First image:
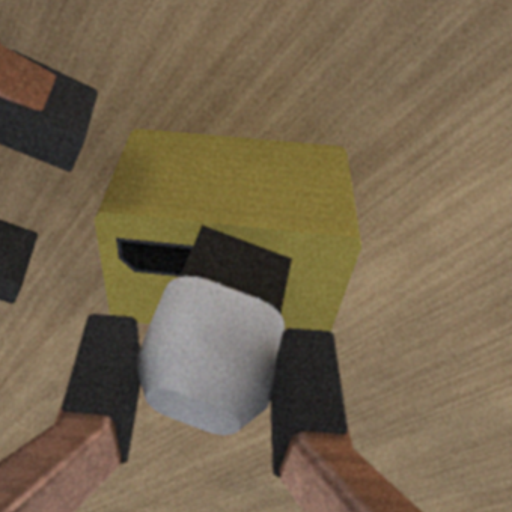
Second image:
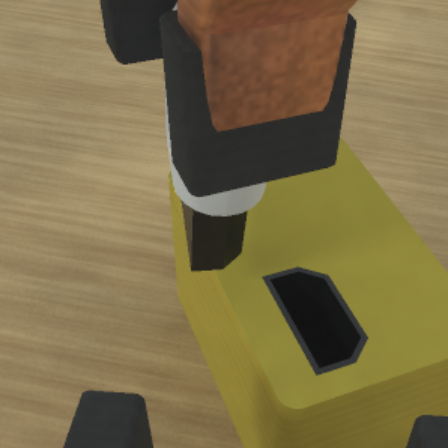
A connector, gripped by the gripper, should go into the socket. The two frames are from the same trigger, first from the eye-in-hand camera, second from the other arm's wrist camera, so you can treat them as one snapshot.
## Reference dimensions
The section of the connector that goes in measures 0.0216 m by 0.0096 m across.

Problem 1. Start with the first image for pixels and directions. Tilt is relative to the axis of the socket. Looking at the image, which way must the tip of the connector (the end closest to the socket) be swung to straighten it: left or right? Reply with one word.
left
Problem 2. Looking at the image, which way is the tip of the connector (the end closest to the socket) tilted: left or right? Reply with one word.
right
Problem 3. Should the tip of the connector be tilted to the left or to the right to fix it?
The tip should be tilted to the left.
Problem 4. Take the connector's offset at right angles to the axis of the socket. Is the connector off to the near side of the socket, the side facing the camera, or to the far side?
near
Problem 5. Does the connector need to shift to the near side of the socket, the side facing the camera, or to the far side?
far
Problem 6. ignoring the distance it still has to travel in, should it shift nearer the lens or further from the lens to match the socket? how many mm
further from the lens, 15.9 mm
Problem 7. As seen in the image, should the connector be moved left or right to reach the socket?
Left
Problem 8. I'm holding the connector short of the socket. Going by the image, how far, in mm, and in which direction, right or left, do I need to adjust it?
18.9 mm, left
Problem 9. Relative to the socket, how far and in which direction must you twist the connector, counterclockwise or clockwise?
Twist it 12° counterclockwise.
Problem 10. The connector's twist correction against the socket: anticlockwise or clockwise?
The twist correction is anticlockwise.
